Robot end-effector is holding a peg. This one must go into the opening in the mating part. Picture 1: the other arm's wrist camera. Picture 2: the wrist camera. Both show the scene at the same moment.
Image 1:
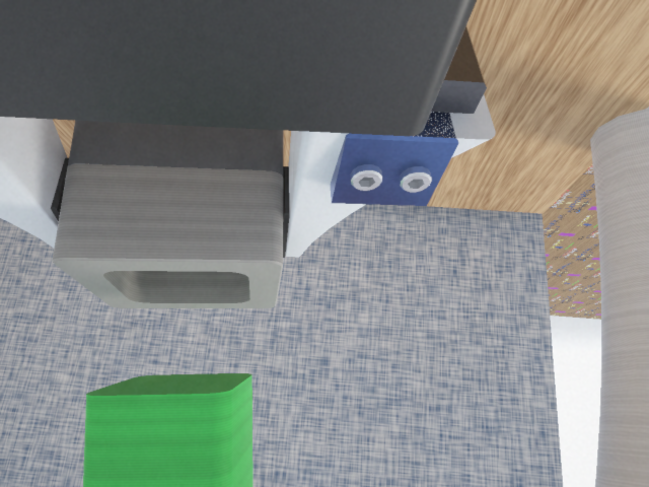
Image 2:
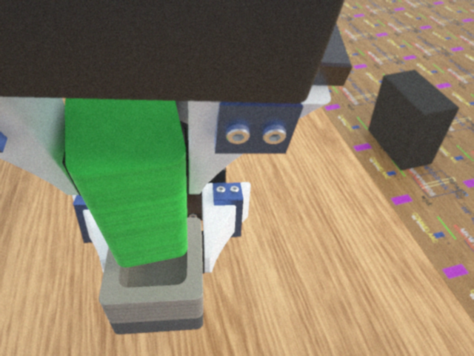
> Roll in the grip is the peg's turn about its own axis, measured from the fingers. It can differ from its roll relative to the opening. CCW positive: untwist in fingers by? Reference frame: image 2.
-10°

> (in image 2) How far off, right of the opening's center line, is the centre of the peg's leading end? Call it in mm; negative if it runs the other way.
-0.1

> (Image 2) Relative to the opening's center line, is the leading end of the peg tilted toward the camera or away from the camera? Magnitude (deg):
Away, 12°

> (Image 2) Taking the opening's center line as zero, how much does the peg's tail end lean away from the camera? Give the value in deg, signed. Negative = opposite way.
-12

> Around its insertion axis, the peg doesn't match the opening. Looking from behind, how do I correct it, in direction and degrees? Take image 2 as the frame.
Clockwise by 10°

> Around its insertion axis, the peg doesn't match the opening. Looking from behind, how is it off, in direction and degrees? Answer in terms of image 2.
Counter-clockwise by 10°
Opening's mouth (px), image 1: (184, 289)
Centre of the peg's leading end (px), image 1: (177, 383)
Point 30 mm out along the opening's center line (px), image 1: (174, 426)
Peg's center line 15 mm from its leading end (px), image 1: (176, 454)
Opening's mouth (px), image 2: (154, 256)
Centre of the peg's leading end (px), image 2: (149, 229)
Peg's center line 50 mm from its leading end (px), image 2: (133, 162)
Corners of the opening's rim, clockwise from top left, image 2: (125, 230), (187, 228), (187, 284), (116, 288)
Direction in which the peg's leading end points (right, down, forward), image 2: [-0.11, 0.53, 0.84]
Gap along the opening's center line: 21.0 mm
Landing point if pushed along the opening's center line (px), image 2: (154, 256)
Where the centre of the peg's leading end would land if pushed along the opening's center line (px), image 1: (184, 289)
